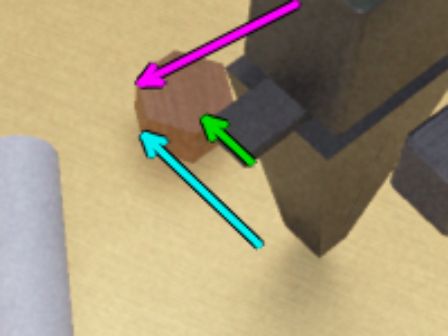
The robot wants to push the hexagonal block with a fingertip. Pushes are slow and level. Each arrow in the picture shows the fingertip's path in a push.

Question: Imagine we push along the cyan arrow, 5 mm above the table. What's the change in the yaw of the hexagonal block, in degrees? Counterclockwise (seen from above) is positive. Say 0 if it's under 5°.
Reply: -49
